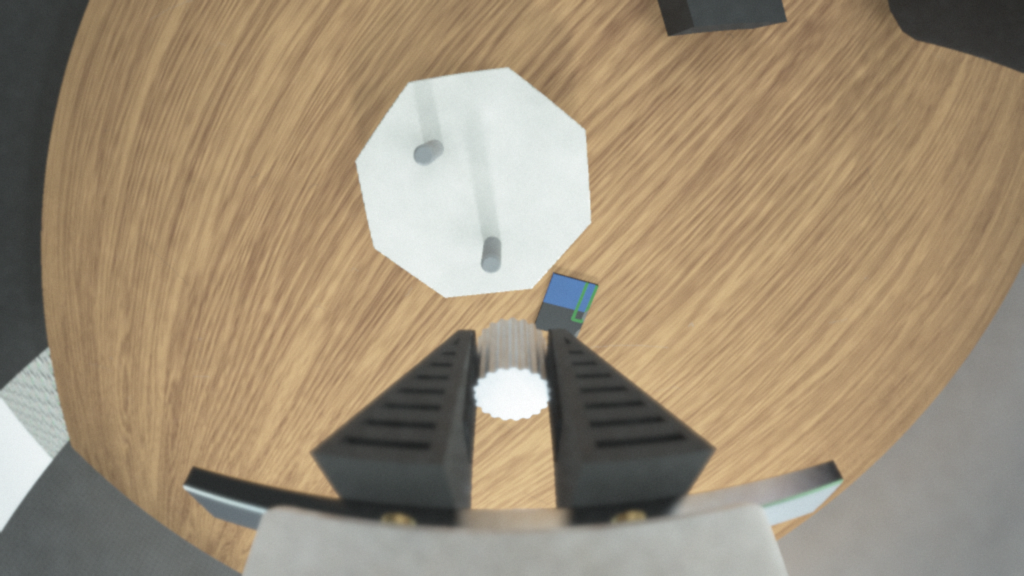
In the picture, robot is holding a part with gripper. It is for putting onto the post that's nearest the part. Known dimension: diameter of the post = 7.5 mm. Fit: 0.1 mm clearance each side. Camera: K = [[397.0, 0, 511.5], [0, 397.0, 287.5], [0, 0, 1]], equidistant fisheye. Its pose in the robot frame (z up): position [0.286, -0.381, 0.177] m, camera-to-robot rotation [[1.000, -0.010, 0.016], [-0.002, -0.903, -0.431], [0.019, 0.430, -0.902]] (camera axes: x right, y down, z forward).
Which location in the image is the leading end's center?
(511, 344)

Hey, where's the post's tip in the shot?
(490, 264)

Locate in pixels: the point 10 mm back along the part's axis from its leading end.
(511, 371)

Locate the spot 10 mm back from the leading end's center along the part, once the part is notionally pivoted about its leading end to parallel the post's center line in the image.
(512, 367)

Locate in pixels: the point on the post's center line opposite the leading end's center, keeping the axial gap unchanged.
(485, 334)

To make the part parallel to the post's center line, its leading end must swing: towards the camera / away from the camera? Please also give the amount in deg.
7 deg away

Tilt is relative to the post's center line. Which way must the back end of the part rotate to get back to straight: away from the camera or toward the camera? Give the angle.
Toward the camera, 7°

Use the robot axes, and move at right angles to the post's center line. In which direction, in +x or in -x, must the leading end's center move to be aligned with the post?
-x

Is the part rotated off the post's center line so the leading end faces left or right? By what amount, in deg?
1 deg right

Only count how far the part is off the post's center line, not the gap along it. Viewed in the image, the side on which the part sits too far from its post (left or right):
Right

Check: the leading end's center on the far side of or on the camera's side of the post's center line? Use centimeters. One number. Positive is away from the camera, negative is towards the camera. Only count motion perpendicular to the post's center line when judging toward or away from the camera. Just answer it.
0.30

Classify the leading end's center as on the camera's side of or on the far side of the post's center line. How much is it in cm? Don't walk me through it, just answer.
0.30 cm to the far side

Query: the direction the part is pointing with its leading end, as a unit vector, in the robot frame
[0.01, 0.12, -0.99]

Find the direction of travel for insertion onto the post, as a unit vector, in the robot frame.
[0.00, 0.00, -1.00]

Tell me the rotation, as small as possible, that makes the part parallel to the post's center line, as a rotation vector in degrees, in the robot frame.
[-7, 1, 0]
